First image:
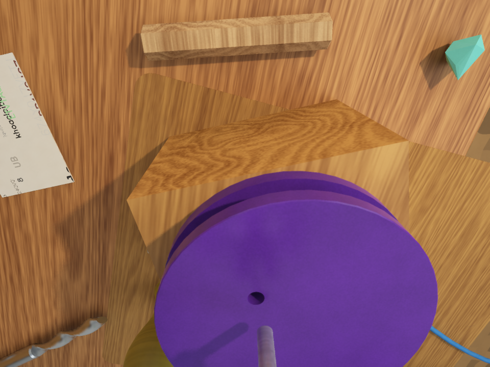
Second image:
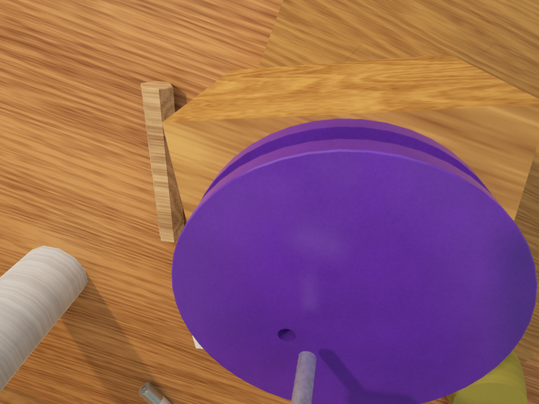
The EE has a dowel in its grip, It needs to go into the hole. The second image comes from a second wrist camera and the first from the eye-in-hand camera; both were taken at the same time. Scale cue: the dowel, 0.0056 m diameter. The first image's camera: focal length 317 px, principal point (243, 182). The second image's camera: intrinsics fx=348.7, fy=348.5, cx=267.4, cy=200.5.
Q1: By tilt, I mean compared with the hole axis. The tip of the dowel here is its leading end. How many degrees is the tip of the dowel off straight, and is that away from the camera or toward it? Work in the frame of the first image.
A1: 4°, away from the camera
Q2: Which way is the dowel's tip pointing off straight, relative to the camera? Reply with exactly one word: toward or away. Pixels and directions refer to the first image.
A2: away
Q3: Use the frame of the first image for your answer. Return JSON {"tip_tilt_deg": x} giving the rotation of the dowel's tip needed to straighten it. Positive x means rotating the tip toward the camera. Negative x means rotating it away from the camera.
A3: {"tip_tilt_deg": 4}
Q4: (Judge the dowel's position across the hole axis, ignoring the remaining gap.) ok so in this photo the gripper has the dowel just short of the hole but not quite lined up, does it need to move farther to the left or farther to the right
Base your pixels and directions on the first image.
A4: farther to the left
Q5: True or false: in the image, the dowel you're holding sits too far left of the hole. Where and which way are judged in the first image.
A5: False
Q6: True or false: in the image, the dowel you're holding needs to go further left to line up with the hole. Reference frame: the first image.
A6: True
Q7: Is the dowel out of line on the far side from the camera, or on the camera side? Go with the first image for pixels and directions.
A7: On the far side from the camera, 7 mm.
